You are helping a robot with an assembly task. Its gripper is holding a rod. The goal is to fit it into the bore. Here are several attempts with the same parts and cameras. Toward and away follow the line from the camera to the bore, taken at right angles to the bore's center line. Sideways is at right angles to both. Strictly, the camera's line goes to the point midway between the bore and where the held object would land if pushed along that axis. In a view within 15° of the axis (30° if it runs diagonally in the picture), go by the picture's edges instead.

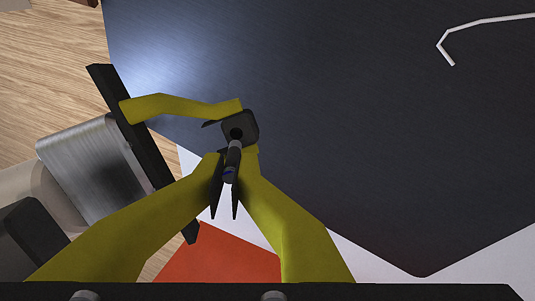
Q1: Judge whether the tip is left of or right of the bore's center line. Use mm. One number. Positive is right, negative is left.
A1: 1.8
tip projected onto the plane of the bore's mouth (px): [239, 134]

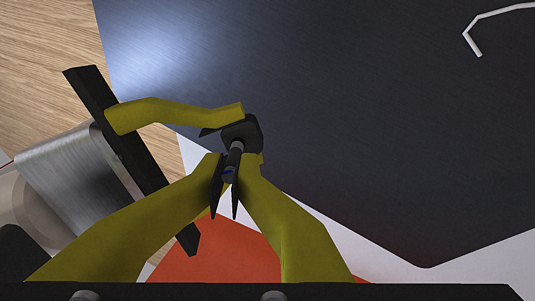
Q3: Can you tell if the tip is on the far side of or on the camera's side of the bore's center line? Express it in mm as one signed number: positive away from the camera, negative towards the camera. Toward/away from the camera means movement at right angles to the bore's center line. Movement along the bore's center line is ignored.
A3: 0.0
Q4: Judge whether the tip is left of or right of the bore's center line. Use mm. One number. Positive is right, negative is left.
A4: 0.0
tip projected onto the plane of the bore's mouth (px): [237, 144]

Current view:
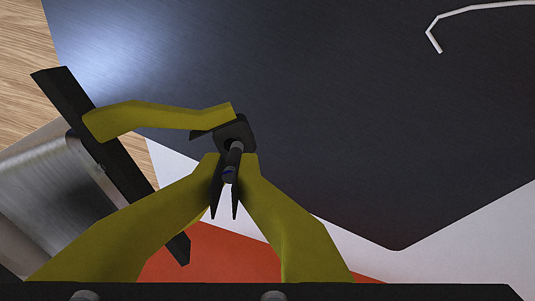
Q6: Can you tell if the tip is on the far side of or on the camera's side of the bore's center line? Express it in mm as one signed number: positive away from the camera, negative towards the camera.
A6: 1.0
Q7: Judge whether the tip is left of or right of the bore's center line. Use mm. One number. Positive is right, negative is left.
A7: 3.3
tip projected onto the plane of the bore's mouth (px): [237, 146]
